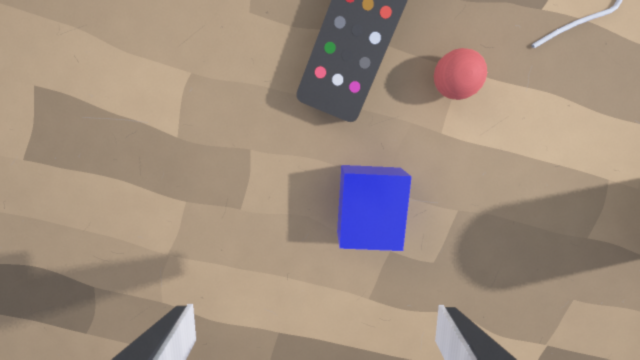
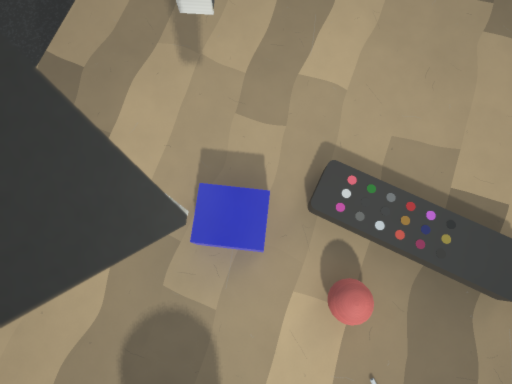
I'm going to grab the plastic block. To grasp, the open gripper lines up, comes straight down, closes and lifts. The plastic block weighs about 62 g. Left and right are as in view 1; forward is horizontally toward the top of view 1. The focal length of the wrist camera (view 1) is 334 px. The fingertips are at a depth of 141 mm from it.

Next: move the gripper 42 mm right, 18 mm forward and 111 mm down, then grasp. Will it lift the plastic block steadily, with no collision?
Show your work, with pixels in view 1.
Open fingertips: [304, 202] and [442, 203]
Their height above the table: 7 mm
Way in: clear.
The fingers overlap it by 23 mm from their tips.
Width at the pads: 43 mm
Once gripped, the pads press on it head-on.
Weight: about 62 g
Center of mass: [371, 206], 0 mm horizontally from the middle of where it's gripped
The pads can hold that.
Answer: Yes

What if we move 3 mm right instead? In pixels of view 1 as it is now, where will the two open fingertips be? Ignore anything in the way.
[201, 321] and [443, 322]
